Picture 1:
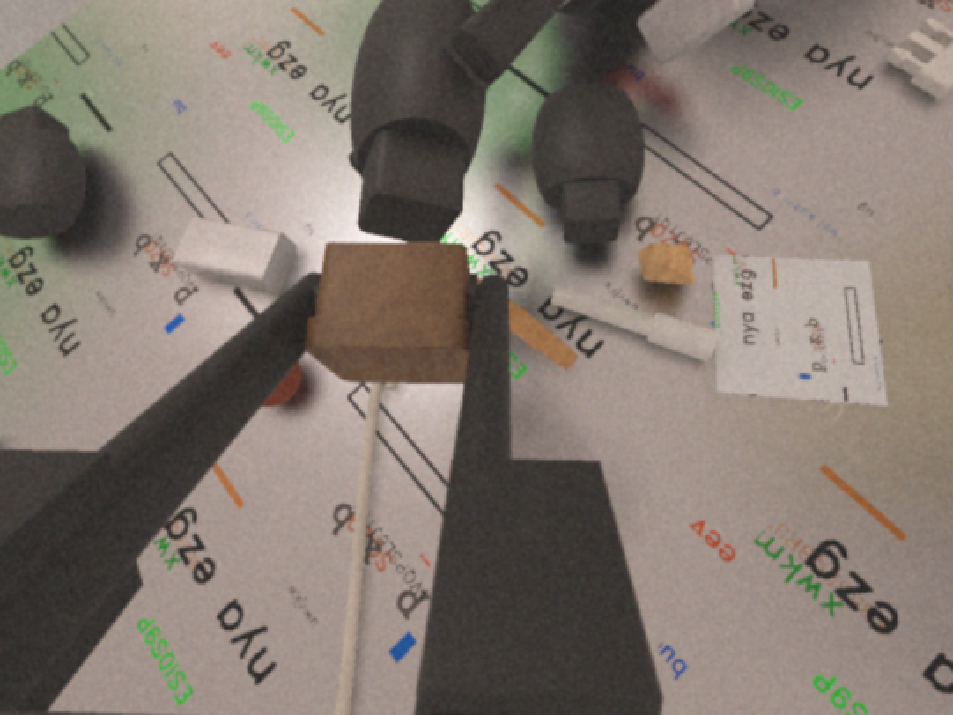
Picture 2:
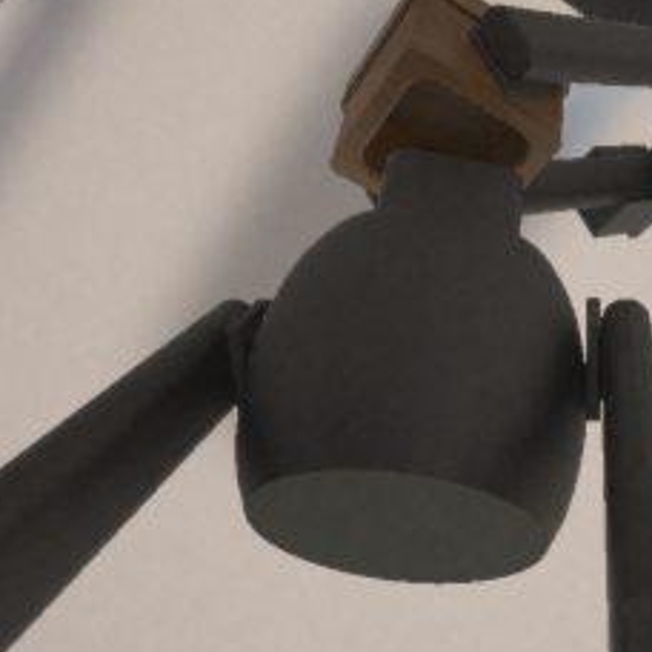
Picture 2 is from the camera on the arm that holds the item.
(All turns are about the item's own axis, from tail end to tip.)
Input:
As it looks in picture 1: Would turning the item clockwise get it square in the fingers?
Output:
yes
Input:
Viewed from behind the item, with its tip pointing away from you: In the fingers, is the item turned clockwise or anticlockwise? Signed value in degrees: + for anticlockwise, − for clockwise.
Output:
-14
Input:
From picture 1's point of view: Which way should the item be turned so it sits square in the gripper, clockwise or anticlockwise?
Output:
clockwise
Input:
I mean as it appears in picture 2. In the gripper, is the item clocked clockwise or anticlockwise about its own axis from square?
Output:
clockwise
